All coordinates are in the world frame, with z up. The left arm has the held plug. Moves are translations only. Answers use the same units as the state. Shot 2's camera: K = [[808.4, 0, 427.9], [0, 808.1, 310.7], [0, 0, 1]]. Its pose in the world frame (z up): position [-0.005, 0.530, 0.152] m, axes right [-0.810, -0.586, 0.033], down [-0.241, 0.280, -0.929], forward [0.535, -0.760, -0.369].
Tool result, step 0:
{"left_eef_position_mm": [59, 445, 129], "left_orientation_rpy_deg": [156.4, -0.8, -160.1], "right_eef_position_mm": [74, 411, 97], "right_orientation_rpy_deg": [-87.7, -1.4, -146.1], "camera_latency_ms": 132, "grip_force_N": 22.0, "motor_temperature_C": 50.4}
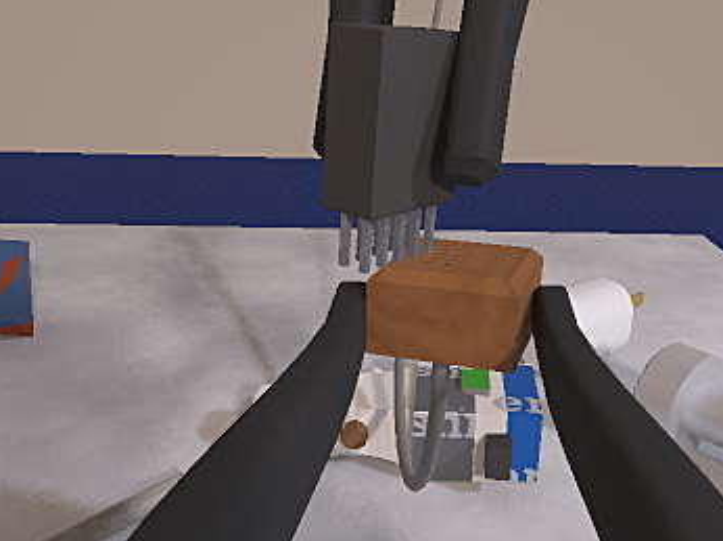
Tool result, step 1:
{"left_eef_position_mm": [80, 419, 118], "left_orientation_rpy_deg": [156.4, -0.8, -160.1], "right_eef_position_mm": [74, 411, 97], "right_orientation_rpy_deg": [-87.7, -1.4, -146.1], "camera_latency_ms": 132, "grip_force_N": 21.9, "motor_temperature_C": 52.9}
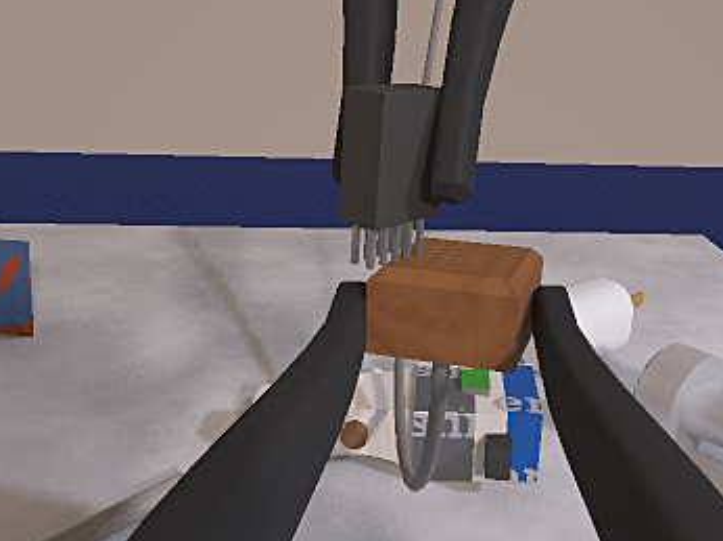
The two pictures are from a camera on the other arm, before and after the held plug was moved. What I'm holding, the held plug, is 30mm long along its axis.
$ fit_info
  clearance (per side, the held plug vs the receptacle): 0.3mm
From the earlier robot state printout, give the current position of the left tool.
[80, 419, 118]
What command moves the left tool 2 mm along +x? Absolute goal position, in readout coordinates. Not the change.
[82, 419, 118]
